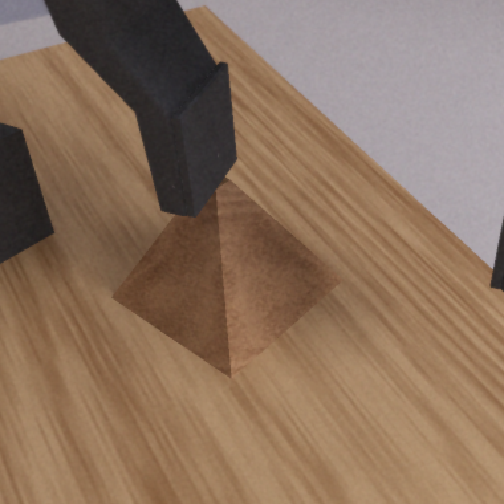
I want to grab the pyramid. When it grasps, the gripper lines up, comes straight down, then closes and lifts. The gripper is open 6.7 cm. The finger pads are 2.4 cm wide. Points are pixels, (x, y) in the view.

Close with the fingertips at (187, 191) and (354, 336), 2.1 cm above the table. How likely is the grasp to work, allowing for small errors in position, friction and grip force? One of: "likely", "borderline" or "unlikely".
borderline
